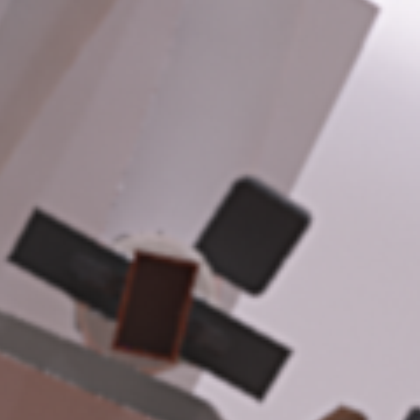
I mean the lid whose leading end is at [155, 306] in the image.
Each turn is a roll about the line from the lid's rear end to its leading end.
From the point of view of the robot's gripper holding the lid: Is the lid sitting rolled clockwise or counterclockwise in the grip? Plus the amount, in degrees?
16.7° clockwise
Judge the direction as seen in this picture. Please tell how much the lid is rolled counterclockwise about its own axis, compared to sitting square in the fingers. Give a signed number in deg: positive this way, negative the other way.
16.7
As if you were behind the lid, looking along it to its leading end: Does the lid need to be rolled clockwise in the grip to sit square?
no
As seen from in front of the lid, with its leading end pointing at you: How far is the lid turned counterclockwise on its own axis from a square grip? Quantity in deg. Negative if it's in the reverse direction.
16.7
